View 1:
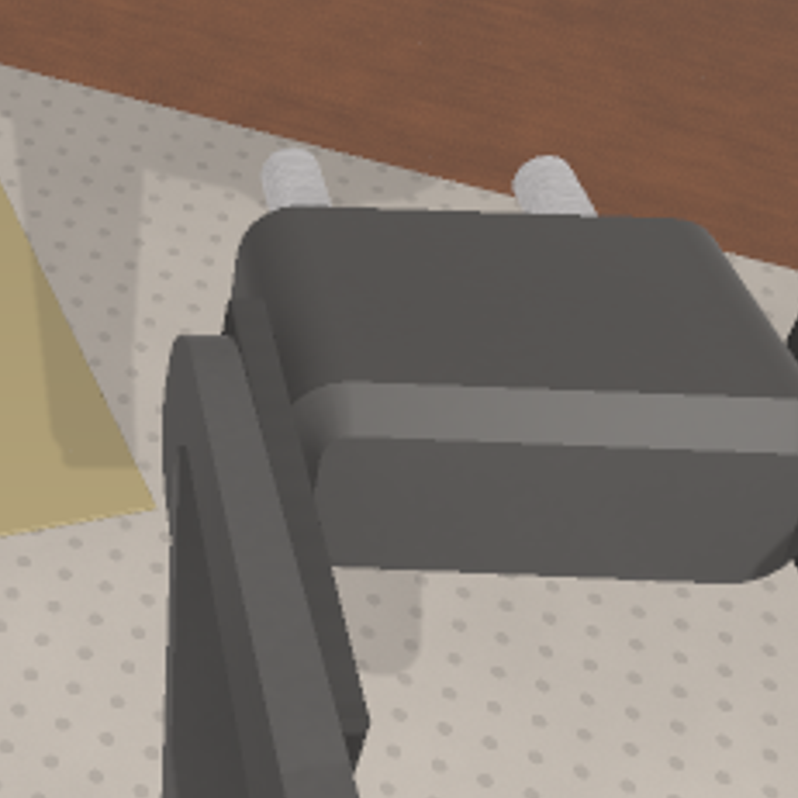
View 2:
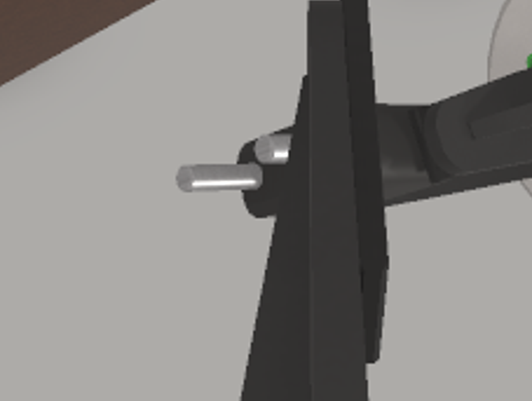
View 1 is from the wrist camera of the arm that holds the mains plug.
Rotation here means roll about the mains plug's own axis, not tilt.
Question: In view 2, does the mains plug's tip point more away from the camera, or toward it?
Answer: Toward
